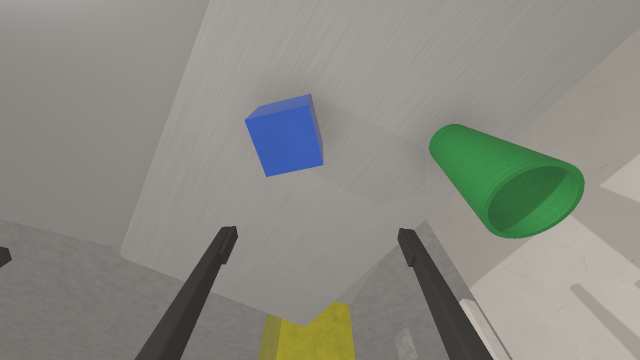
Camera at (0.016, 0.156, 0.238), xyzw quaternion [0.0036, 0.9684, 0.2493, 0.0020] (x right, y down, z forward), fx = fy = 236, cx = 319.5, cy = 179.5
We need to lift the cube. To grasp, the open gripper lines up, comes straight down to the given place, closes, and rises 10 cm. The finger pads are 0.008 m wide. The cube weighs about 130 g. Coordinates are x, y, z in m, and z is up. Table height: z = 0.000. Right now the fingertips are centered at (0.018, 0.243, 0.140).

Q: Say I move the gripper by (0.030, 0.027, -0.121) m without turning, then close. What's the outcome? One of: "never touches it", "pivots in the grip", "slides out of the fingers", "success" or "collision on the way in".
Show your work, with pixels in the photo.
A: Open fingertips: (249, 173) and (332, 174)
Their height above the table: 0.019 m
Way in: clear.
Between the pads: nothing. They close 0.009 m to the side of it.
Answer: never touches it
